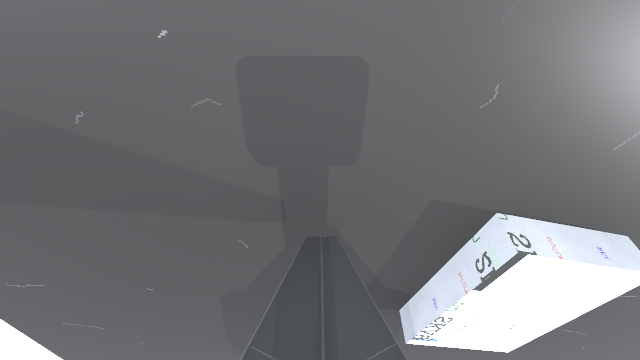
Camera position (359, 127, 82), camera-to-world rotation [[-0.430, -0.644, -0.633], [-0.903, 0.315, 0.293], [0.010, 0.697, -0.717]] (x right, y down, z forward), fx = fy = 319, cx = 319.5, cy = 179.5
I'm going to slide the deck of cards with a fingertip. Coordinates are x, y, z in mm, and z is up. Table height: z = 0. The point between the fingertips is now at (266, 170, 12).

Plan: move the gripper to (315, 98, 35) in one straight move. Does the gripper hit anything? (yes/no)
no

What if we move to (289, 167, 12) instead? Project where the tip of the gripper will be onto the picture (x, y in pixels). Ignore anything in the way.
(299, 207)
